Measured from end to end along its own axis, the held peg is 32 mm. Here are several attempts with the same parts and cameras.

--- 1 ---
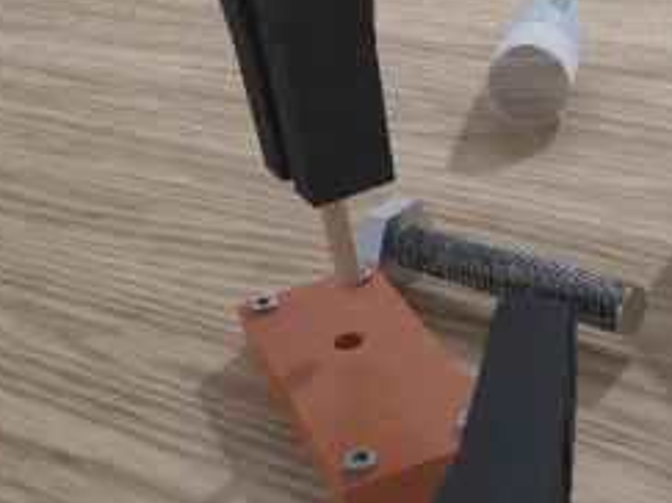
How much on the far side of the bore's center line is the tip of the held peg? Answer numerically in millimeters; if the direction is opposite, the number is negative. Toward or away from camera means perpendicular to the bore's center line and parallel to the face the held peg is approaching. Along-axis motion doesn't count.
5.4

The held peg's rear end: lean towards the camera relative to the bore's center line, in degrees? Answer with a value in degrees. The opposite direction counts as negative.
-2

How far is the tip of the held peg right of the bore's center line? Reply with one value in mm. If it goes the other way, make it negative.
3.2
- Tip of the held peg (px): [350, 282]
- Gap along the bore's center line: 10.7 mm

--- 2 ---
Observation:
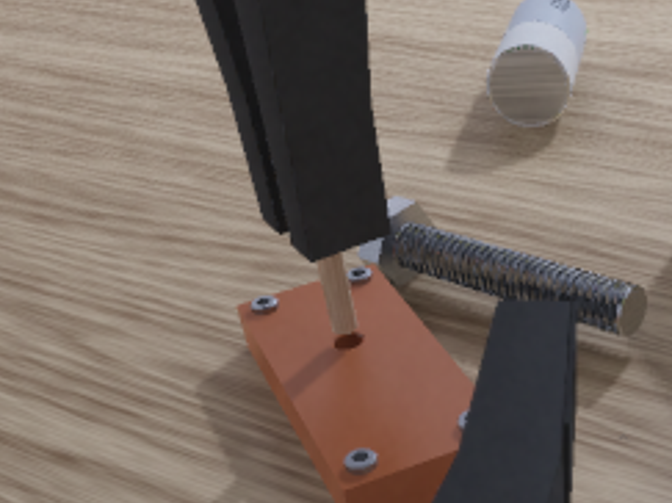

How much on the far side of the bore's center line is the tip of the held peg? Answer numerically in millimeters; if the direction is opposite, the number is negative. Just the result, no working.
0.0

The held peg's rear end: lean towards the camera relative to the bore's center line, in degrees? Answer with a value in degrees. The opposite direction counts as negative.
0

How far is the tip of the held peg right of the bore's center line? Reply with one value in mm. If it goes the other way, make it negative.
0.0
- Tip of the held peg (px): [345, 330]
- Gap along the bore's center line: 2.5 mm

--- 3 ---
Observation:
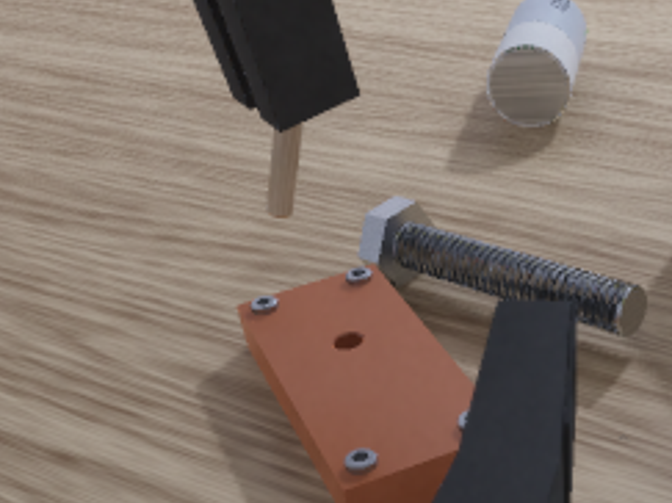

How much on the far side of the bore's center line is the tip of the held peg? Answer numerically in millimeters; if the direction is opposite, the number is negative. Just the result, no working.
8.7

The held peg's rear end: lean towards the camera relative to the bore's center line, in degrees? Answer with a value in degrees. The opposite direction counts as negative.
-6

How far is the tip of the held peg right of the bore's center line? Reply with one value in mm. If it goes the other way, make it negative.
-8.1
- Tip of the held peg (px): [279, 215]
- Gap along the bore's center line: 27.7 mm

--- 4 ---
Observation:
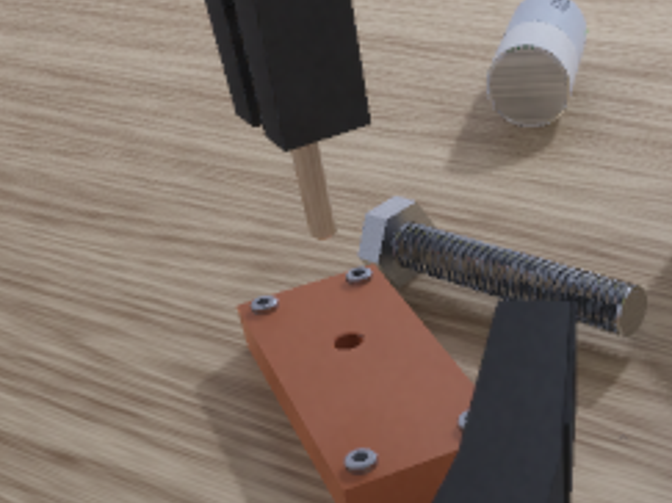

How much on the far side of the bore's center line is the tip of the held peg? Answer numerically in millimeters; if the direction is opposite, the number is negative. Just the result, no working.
0.0

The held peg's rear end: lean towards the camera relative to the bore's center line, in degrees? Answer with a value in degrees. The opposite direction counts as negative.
0

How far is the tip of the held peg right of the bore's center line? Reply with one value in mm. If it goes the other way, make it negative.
0.0
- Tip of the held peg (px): [324, 235]
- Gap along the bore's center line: 25.3 mm

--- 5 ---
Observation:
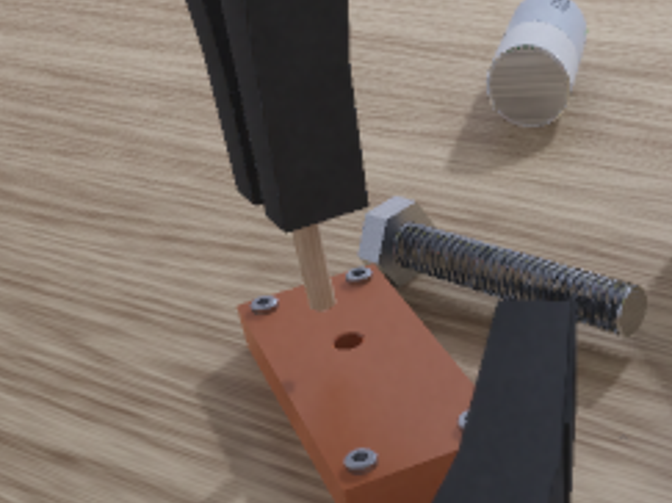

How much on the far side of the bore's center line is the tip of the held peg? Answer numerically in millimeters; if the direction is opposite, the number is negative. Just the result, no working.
-1.0

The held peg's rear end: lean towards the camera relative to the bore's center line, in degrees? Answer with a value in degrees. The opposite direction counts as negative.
0

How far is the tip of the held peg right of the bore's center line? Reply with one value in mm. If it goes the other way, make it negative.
-3.4
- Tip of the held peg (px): [323, 307]
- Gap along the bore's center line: 9.8 mm

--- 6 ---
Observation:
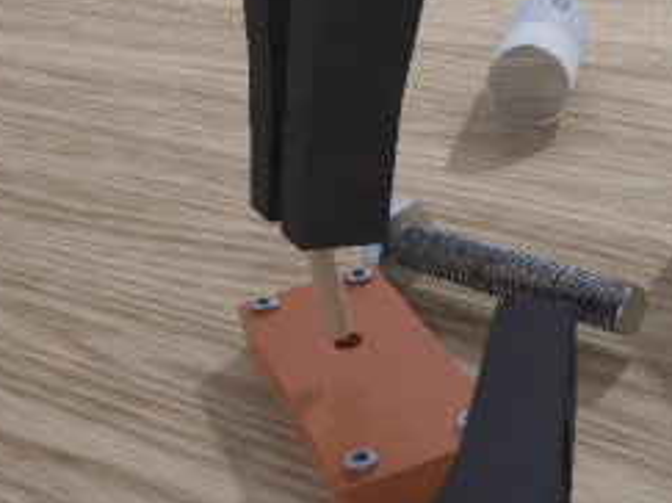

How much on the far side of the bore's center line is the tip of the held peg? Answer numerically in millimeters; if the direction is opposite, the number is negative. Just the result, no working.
-9.2

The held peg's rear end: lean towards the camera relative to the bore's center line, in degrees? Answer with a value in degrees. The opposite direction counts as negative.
-3

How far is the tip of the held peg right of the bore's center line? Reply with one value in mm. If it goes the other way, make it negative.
-1.4
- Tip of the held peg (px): [339, 335]
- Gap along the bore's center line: 7.0 mm
